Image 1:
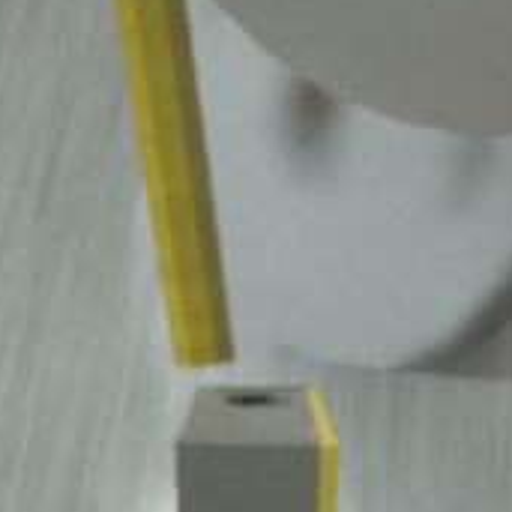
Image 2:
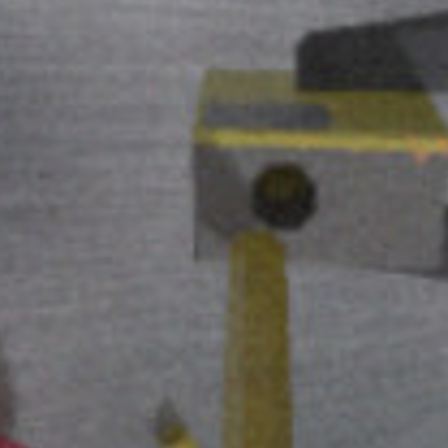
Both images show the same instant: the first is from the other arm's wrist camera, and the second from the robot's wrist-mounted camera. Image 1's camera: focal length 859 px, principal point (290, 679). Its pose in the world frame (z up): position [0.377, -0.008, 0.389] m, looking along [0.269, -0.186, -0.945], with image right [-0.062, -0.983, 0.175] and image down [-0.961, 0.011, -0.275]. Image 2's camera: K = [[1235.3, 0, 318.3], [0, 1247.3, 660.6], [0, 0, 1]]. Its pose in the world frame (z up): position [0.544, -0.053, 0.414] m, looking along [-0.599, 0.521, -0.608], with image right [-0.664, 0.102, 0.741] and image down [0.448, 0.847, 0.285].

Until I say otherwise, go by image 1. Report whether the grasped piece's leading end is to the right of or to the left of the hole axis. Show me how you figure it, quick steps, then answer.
Tip at (205, 362), hole at (259, 401)
Gap along the axis ≈ 3.6 mm
Pushed straight in, it lands at (206, 395)
Its miss has a component of 53.3 px to the left
Scale that way ≈ 8.78 px/mm
Offset = 53.3 / 8.78 = 6.1 mm
Answer: Left
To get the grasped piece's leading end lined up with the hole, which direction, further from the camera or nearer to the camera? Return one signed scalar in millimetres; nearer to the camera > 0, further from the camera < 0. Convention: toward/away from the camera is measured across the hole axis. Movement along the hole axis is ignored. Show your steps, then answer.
Image 1: tip at (205, 362), hole at (259, 401)
Image 2: tip at (257, 257), hole at (283, 197)
Let g be the gap along the axis, d the offset away from image 1's camera, and s the offset to the right in image 1
s ≈ -6.1 mm
In image 1 it looks 4.0 mm out along the axis: 0.99 g + 0.17 d + 0.01 s = 4.0
In image 2 it looks -3.5 mm across the axis (right is positive): -1.0 d + 0.04 s = -3.5
Solving: g = 3.5 mm, d = 3.3 mm
Answer: 3.3
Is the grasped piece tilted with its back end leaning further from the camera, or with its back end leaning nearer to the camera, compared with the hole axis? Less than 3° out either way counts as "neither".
neither
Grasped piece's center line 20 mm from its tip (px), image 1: (175, 158)
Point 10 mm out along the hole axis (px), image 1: (260, 304)
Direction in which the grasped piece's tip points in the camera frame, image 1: [0.11, 0.87, 0.47]
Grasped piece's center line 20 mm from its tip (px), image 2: (257, 338)
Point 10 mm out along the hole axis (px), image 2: (284, 220)
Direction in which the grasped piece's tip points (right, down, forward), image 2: [-0.04, -0.67, 0.74]
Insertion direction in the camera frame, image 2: [-0.04, -0.57, 0.82]
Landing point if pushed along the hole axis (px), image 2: (257, 249)
